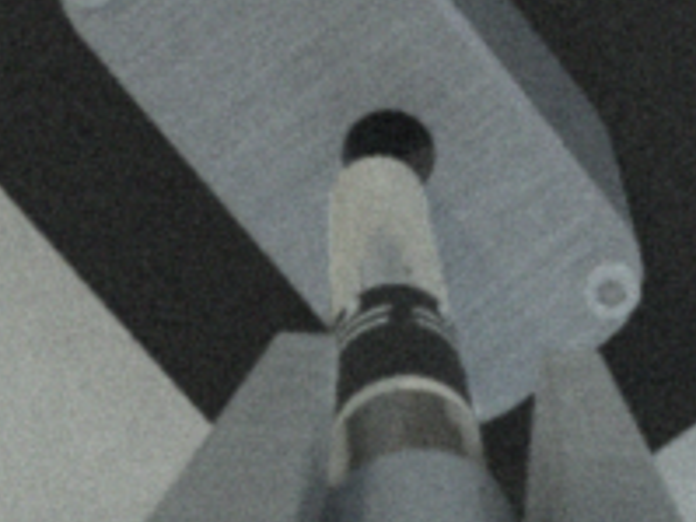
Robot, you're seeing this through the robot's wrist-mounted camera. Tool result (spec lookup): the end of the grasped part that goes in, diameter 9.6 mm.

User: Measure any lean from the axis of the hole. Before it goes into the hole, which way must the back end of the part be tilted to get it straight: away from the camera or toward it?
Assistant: The back end must be tilted 7° away from the camera.

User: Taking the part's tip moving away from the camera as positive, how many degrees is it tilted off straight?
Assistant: 7°

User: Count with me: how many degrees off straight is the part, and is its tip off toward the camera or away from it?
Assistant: 7 degrees, away from the camera.

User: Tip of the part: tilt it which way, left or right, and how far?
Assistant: 3° to the right

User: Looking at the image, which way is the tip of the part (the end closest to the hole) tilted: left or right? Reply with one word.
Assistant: left

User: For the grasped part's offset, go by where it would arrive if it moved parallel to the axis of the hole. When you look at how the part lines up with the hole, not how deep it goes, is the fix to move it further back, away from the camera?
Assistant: No
